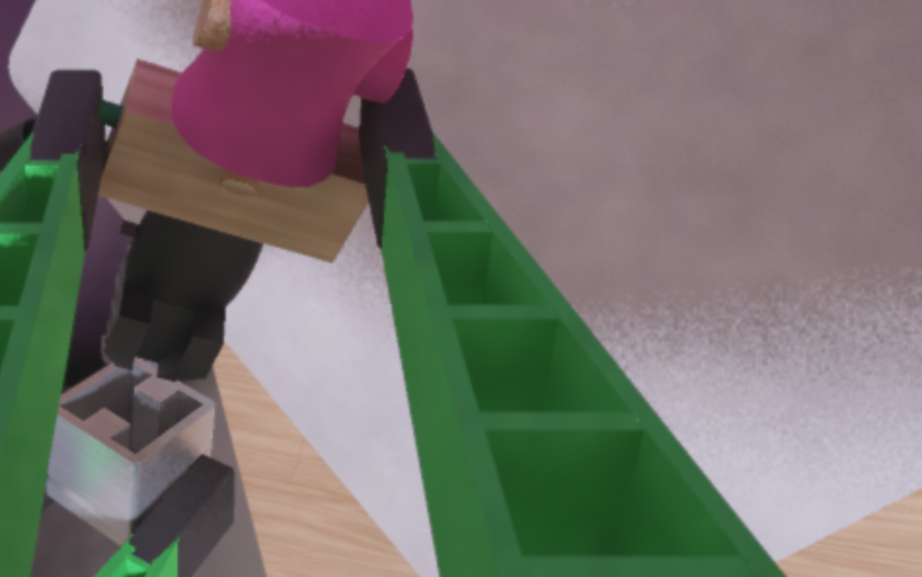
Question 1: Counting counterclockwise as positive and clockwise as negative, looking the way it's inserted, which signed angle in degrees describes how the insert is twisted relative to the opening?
38°
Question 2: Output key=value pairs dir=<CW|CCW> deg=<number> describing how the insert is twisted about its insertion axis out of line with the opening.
dir=CCW deg=38
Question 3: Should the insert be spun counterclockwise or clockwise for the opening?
Clockwise
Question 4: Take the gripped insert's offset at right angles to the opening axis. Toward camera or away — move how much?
3 mm away from the camera.
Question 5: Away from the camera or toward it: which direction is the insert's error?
Toward the camera.
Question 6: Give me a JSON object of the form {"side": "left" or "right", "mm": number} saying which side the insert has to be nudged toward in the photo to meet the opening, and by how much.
{"side": "left", "mm": 2}
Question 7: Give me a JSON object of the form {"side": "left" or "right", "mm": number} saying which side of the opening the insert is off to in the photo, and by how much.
{"side": "right", "mm": 2}
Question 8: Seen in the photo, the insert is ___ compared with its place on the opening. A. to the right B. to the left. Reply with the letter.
A
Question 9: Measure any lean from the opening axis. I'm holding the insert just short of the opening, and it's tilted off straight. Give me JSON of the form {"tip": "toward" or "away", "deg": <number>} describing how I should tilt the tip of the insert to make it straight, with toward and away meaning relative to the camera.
{"tip": "toward", "deg": 15}
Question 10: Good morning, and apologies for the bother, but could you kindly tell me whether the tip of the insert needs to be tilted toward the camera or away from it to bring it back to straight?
Toward
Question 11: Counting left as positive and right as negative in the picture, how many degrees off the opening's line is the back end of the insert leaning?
-14°
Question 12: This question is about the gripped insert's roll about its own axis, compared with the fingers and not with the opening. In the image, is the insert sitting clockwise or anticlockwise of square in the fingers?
clockwise
